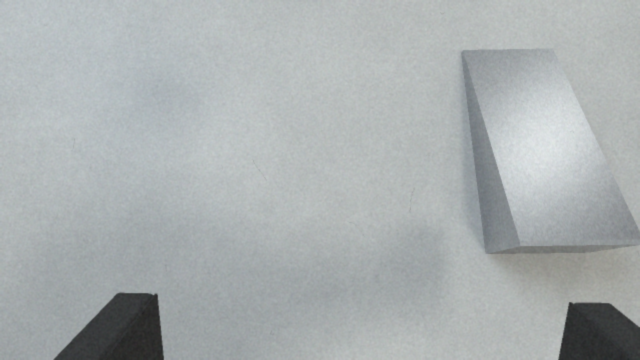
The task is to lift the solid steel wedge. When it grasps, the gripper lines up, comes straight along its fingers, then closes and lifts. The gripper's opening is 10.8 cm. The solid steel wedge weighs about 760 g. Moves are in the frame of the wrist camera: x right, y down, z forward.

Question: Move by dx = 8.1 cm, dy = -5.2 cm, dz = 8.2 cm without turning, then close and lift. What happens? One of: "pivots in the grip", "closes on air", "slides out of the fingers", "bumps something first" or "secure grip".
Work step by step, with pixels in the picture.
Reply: Open fingertips: [400, 155] and [629, 158]
Their height above the table: 0.9 cm
Way in: clear.
The fingers overlap it by 2.9 cm from their tips.
Width at the pads: 4.7 cm
Once gripped, the pads press on it head-on.
Weight: about 760 g
Center of mass: [536, 167]
The pads can hold that.
Answer: secure grip

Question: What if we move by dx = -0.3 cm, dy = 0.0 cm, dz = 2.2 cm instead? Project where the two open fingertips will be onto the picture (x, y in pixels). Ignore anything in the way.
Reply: [179, 304] and [512, 311]

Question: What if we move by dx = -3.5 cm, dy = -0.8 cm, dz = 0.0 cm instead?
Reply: [34, 300] and [432, 308]

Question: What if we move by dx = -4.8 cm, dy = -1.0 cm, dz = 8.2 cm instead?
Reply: [129, 245] and [356, 249]
